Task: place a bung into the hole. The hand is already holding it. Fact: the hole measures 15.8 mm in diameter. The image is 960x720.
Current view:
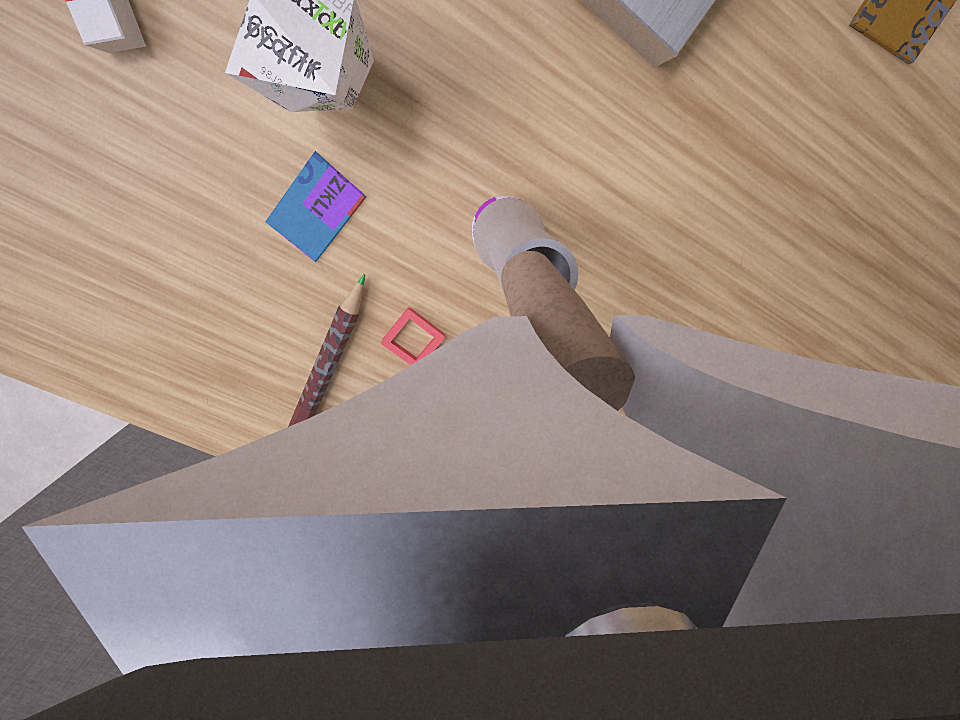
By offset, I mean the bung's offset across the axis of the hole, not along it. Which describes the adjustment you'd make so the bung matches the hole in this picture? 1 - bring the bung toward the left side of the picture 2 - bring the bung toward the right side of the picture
2

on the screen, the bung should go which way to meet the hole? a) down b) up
a

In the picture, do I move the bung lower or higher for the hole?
Move it lower in the picture.

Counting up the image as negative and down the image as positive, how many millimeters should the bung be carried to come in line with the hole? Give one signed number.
+2.1 mm

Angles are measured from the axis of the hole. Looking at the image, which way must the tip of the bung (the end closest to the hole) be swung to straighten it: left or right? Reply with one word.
right

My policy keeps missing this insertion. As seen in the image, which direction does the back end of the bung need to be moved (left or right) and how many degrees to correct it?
Left, 7 degrees

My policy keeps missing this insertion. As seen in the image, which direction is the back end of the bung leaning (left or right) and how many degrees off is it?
Right, 7 degrees

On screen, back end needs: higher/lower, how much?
Higher, 16°
